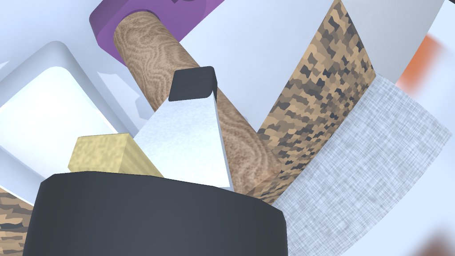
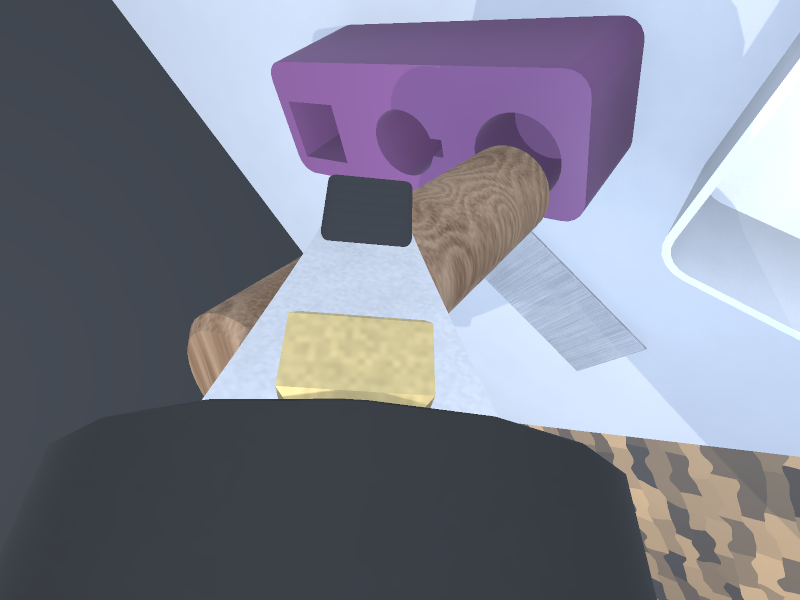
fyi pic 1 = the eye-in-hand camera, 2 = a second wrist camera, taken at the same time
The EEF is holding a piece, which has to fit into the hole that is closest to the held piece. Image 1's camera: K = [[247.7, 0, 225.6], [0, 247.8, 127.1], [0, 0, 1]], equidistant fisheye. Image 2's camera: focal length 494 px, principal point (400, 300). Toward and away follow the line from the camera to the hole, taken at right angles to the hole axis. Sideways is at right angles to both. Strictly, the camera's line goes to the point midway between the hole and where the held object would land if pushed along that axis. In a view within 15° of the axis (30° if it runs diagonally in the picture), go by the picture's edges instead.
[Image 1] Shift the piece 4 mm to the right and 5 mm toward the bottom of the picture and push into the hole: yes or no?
No. Tilt the piece's rear end 3° to the left and 13° toward the top of the picture, pivoting on its tip. Then make that move, and guide it straight in.
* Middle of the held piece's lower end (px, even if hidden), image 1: (135, 31)
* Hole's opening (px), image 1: (139, 31)
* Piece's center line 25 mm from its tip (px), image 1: (153, 56)
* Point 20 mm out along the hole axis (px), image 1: (149, 43)
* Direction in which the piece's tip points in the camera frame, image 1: [-0.58, -0.73, 0.35]
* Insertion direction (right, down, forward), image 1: [-0.55, -0.63, 0.55]
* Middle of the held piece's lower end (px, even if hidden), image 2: (506, 190)
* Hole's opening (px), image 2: (515, 158)
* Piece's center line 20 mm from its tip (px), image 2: (478, 212)
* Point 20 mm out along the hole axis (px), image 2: (485, 190)
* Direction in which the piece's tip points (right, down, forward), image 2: [0.55, -0.46, 0.69]
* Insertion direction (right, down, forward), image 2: [0.58, -0.62, 0.53]
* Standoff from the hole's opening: 9 mm
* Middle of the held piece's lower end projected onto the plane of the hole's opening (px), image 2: (519, 176)
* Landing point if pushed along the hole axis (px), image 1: (131, 27)
